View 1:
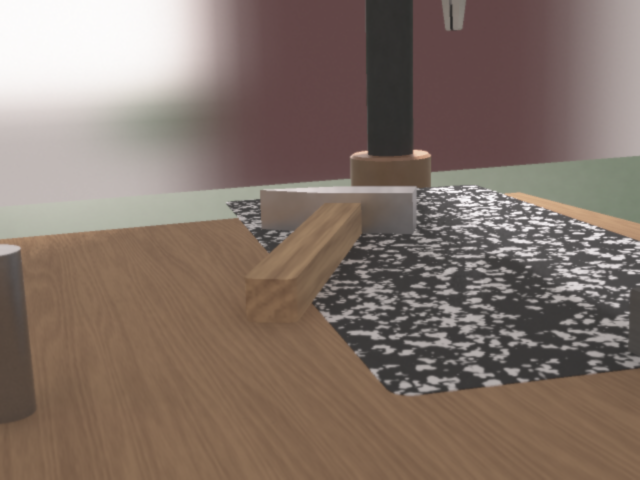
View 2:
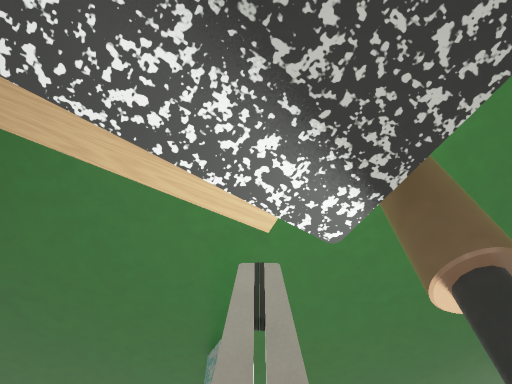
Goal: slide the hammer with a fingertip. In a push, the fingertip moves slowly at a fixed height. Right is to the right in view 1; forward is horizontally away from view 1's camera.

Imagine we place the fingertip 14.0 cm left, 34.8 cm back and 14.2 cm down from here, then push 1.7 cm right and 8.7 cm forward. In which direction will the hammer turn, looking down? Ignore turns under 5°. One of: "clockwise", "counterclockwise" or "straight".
straight
